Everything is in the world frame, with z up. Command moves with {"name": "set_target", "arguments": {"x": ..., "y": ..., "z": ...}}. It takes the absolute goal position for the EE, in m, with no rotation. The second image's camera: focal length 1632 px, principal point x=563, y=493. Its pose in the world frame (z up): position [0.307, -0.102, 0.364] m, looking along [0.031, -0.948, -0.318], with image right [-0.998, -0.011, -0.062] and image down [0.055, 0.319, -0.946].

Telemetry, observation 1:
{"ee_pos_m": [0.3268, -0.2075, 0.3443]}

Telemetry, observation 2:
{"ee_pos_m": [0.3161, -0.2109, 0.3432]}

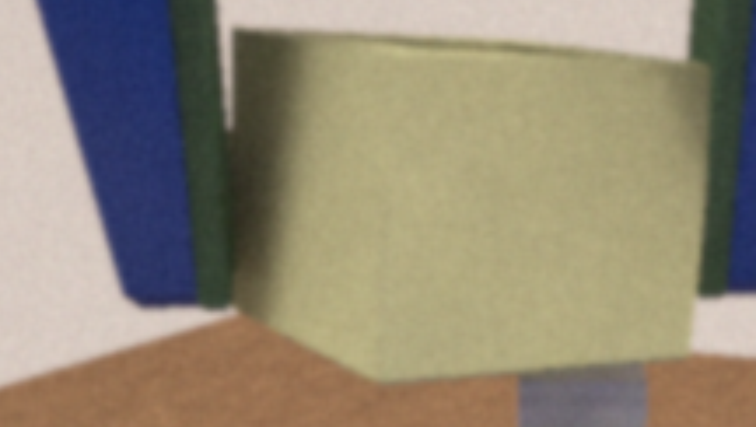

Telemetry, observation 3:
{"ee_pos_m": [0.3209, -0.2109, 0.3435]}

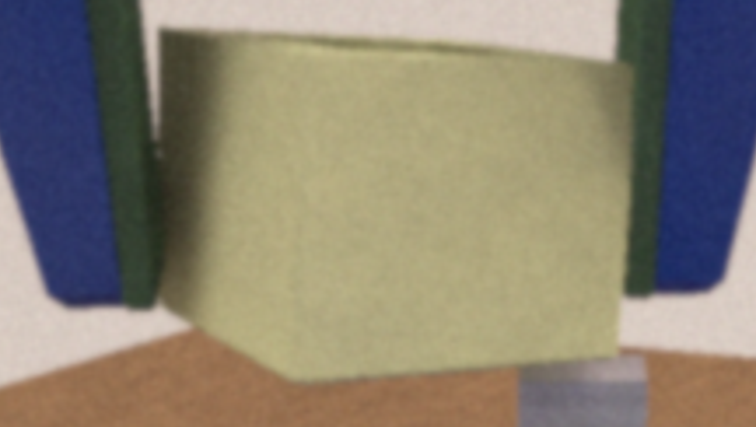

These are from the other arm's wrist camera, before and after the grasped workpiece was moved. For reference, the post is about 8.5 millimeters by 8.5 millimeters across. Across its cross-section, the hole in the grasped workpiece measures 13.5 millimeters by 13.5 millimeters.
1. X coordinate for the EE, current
0.3209 m
